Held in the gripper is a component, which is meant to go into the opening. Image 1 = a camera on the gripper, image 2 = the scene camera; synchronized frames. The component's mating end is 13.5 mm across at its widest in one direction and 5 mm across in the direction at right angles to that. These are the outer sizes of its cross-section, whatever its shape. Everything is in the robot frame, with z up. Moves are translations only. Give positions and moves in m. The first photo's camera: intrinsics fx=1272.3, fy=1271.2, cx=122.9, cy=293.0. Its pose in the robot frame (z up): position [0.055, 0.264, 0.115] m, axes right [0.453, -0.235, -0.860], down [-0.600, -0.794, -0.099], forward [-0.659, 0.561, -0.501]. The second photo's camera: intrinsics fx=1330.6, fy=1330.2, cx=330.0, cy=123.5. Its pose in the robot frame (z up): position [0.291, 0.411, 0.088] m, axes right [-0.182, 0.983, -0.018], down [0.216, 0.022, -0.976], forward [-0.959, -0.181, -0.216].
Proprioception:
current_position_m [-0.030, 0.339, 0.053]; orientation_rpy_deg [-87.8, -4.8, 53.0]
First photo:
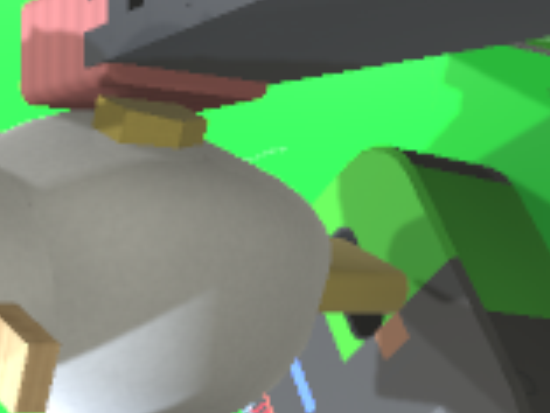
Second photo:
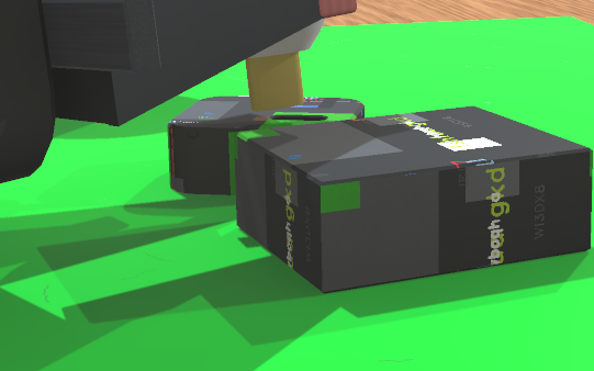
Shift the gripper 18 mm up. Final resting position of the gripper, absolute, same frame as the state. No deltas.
[-0.030, 0.339, 0.071]
